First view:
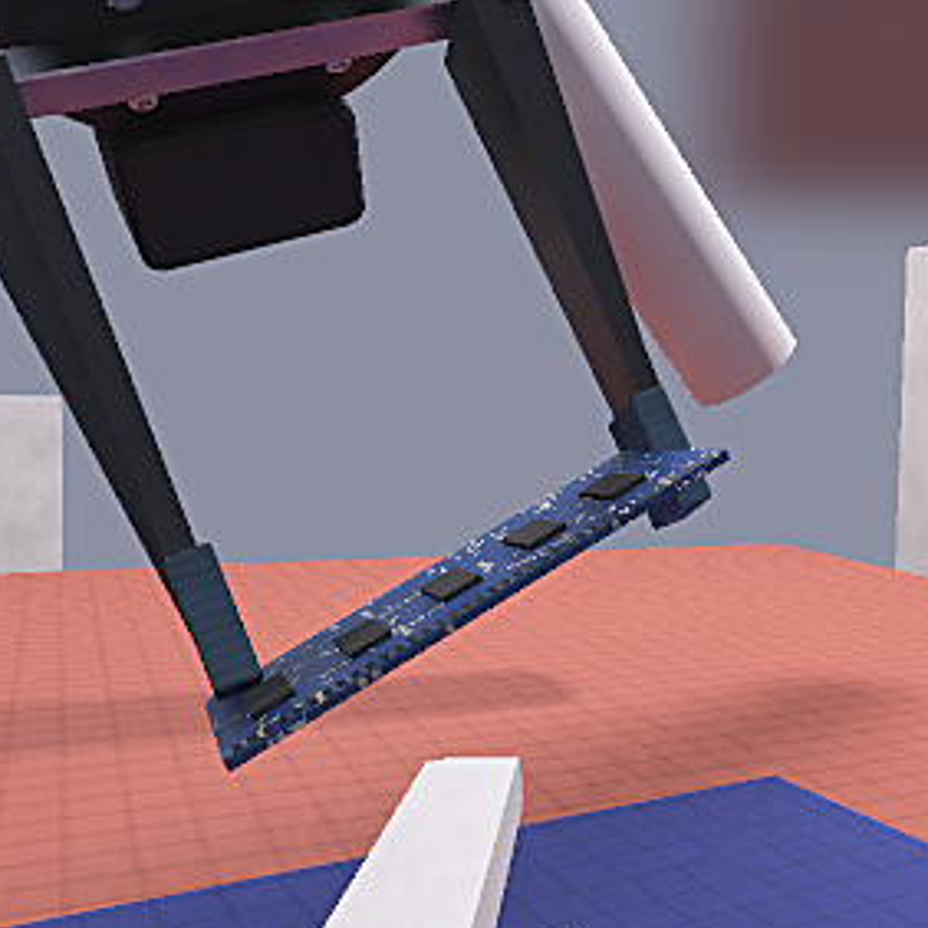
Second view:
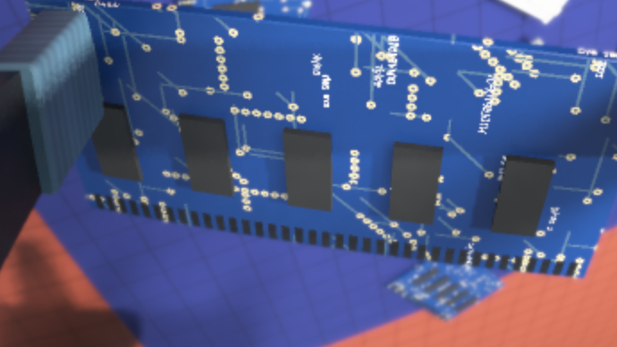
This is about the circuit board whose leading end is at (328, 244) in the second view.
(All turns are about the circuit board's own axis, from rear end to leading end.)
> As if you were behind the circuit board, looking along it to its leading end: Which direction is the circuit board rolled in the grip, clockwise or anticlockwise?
clockwise

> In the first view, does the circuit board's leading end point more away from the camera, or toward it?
toward
